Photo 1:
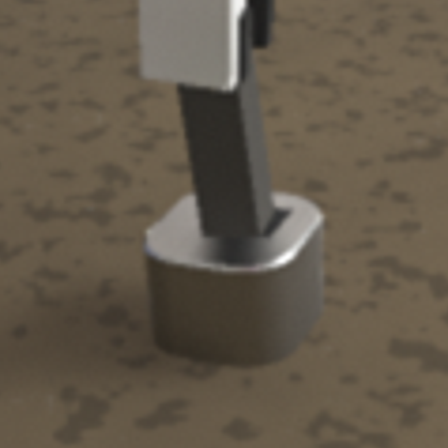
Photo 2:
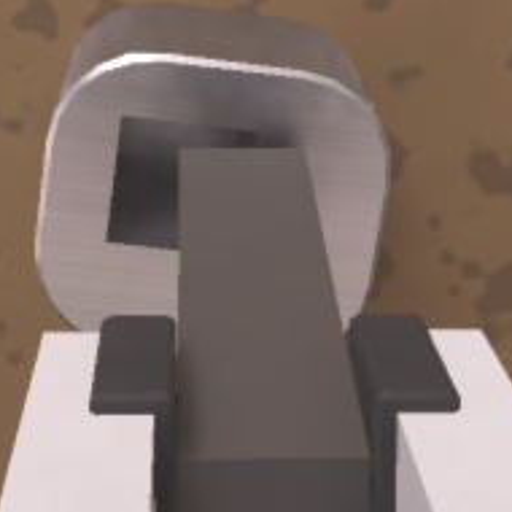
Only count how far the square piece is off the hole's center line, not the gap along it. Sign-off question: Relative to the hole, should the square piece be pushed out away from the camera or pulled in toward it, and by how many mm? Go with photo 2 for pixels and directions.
In toward the camera, 1.5 mm
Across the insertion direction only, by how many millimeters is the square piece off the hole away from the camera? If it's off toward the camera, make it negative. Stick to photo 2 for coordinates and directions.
+1.5 mm
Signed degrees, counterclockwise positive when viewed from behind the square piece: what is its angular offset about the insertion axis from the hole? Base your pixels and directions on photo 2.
+7.7
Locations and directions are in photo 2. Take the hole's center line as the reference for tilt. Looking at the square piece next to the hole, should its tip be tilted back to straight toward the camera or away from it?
Its tip should be tilted back away from the camera.
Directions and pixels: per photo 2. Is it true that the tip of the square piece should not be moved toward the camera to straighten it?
Yes
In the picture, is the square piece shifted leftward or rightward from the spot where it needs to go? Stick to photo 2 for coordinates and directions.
It's shifted rightward.
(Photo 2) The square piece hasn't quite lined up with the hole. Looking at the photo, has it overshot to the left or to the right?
It has overshot to the right.
